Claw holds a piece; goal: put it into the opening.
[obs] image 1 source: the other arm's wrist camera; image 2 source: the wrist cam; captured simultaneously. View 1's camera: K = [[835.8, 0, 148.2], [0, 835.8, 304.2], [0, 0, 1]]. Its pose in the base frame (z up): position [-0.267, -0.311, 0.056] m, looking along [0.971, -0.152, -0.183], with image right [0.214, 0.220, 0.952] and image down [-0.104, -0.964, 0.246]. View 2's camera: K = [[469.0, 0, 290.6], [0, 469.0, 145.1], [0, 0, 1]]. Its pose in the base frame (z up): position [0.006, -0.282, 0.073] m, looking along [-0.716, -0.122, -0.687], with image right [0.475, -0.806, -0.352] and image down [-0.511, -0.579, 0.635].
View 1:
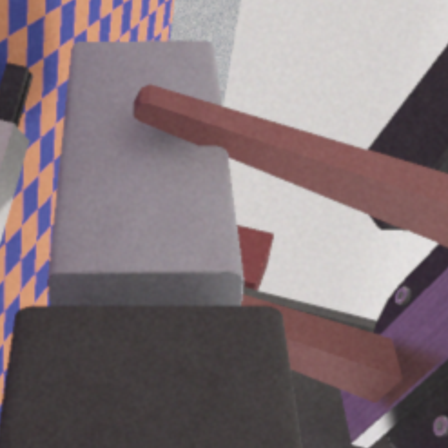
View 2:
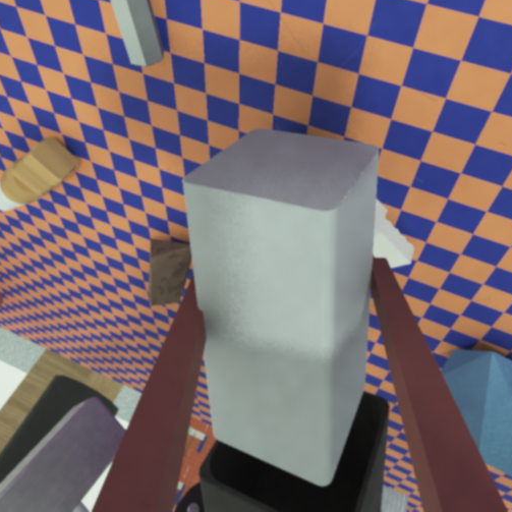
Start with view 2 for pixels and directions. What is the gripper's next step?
It's lined up and straight, so push it straight in.

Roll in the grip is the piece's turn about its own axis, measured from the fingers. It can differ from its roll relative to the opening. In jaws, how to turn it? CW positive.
-24.9°
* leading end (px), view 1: (145, 337)
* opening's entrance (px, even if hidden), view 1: (148, 387)
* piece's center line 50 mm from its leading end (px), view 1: (143, 165)
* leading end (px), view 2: (292, 407)
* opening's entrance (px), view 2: (299, 434)
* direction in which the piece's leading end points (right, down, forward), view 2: [0.02, 0.92, 0.39]
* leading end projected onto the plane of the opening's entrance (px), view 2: (293, 430)
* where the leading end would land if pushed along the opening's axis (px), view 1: (145, 379)
